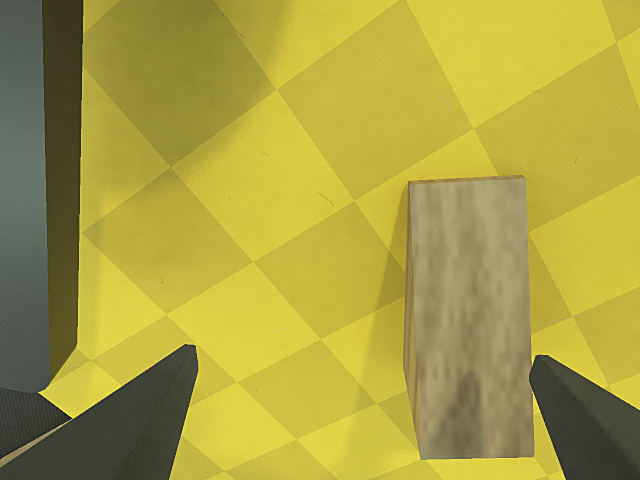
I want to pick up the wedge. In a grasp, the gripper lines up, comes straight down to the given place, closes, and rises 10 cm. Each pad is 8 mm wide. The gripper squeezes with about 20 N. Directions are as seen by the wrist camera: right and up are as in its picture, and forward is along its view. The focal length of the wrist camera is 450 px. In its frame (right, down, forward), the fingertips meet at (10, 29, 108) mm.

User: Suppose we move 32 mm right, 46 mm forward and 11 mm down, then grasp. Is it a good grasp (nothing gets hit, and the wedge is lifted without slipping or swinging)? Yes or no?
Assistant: Yes

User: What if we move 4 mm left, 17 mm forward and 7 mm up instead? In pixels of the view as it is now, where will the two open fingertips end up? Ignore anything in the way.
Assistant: (200, 313) and (488, 321)

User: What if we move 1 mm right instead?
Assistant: (201, 356) and (536, 366)
